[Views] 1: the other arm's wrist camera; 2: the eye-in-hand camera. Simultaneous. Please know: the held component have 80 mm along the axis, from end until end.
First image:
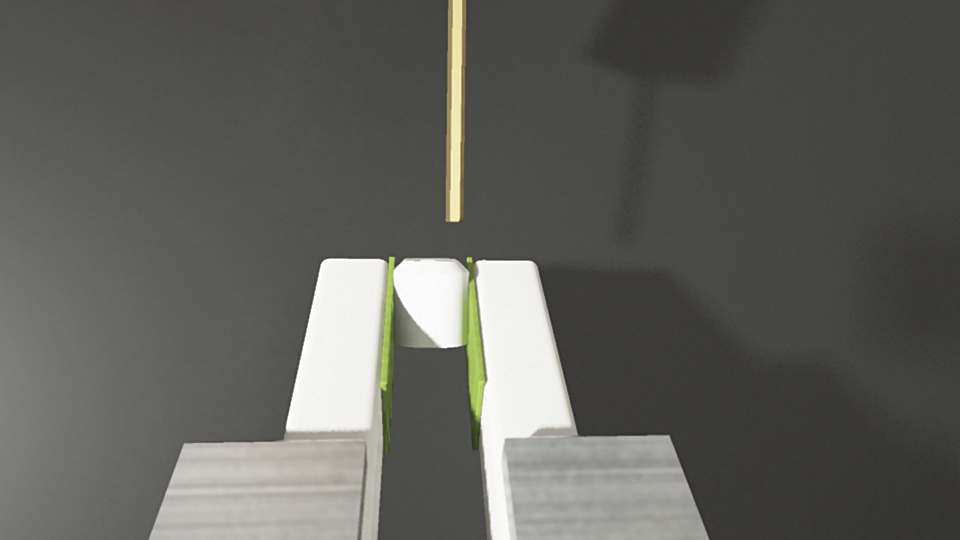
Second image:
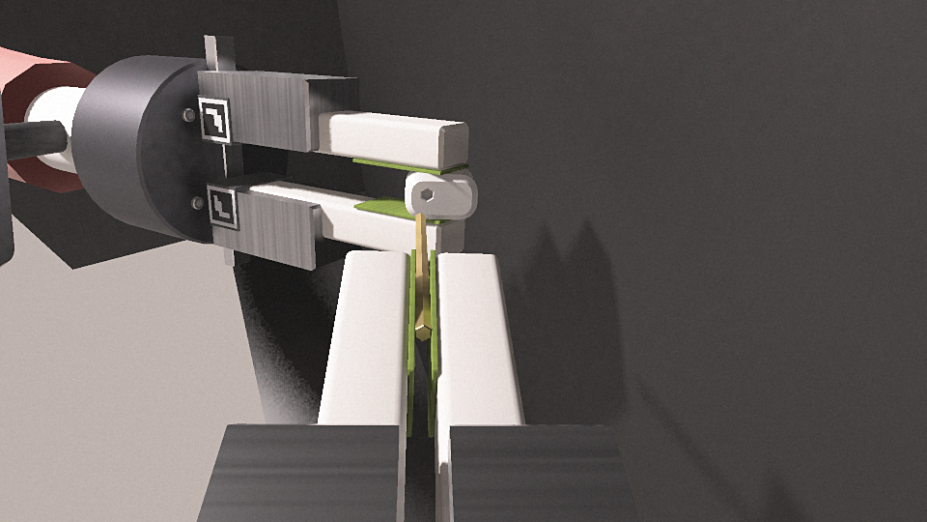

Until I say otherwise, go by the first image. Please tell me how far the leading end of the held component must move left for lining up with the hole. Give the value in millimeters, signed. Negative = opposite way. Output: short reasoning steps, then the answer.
Leading end at (454, 221), hole at (426, 260)
Gap along the axis ≈ 7.8 mm
Pushed straight in, it lands at (453, 261)
Its miss has a component of 27.9 px right
Scale that way ≈ 5.06 px/mm
Offset = 27.9 / 5.06 = 5.5 mm
Answer: 5.5
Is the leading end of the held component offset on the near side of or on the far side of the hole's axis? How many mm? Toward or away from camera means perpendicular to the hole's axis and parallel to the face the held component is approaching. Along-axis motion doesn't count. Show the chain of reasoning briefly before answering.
The first image: leading end at (454, 221), hole at (426, 260)
The second image: leading end at (420, 217), hole at (427, 194)
Let g be the gap along the axis, d the offset away from the first image's camera, and s the offset to the right in the first image
s ≈ 5.5 mm
In the first image it looks 7.8 mm out along the axis: 1.0 g + 0.04 d = 7.8
In the second image it looks -2.5 mm across the axis (right is positive): 0.99 d - 0.13 s = -2.5
Solving: g = 7.9 mm, d = -1.8 mm
Answer: near side, 1.8 mm
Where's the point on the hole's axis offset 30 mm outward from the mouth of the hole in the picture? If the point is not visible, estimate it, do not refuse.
(427, 108)
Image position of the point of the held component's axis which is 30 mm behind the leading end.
(456, 66)
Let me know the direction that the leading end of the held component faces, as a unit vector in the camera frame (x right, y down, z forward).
[-0.01, 1.00, 0.05]
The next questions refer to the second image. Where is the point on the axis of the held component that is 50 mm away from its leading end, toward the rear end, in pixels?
(421, 275)
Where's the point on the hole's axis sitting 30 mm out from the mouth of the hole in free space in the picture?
(428, 220)
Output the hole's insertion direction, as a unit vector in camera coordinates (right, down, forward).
[-0.07, -0.32, 0.94]
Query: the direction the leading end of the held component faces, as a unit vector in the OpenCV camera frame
[-0.07, -0.32, 0.94]
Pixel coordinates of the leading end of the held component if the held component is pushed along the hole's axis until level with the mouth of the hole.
(420, 211)
